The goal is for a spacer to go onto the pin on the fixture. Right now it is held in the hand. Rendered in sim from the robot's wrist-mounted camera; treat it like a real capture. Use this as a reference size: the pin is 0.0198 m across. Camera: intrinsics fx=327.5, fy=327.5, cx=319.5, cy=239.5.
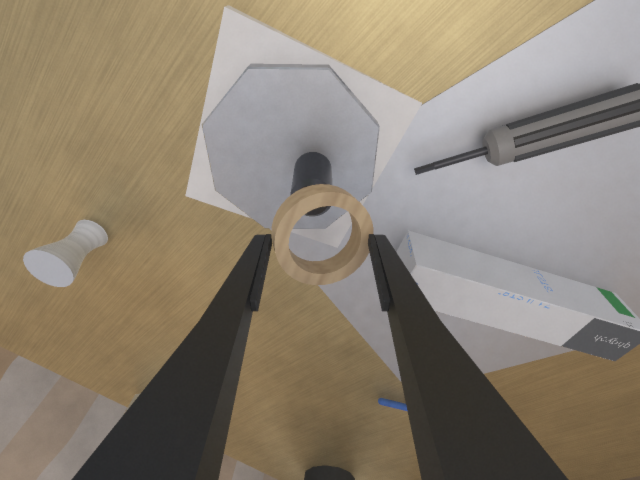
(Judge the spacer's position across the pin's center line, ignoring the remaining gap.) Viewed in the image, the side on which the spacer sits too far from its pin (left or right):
Right
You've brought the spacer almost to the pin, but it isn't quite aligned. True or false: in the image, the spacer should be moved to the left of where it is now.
True
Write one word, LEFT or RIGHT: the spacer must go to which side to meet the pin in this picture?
LEFT
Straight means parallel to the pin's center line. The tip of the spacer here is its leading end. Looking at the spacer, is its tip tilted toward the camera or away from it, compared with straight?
away
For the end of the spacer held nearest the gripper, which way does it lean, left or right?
right
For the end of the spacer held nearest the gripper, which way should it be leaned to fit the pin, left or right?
left
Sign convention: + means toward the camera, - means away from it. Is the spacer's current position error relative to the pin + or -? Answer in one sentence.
The error is -.
